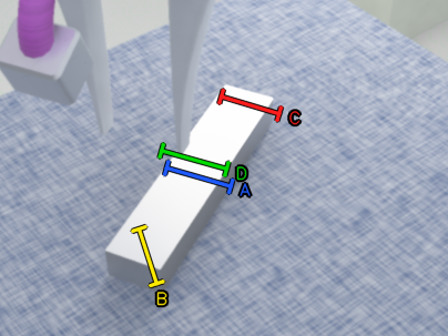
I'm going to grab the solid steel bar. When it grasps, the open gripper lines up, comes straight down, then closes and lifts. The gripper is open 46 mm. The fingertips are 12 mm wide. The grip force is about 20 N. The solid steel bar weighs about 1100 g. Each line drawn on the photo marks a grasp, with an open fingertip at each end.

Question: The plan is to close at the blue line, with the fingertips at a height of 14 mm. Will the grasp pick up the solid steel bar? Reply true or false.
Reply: true
